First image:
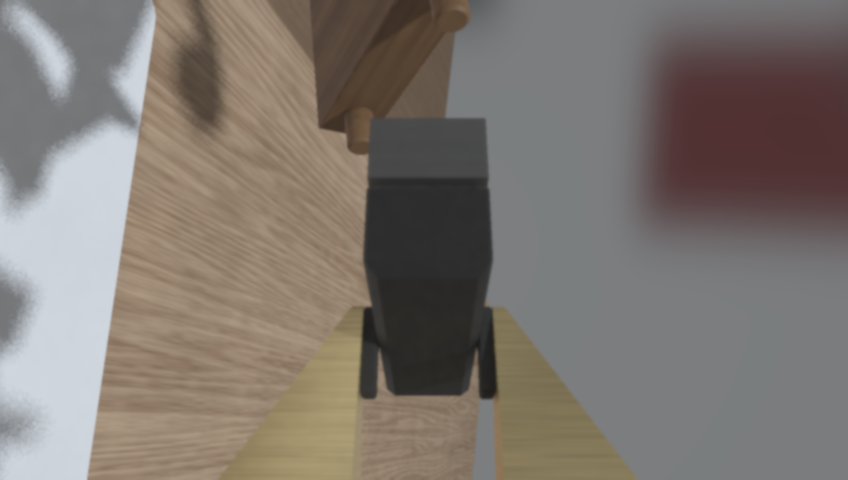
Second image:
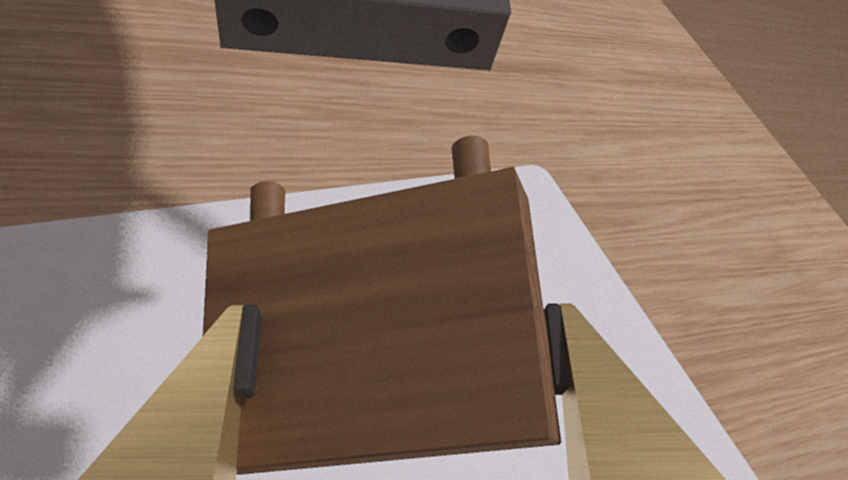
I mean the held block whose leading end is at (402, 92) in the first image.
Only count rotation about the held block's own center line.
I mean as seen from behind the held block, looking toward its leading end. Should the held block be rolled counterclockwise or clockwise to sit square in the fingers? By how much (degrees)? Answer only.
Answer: Clockwise, 20°
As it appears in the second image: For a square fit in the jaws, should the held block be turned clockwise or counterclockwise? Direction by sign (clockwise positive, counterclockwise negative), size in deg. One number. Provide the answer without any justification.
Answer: 20
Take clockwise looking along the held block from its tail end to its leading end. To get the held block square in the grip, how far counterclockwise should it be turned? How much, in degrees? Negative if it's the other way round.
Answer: -20
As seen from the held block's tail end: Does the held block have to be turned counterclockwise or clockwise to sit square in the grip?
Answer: Clockwise
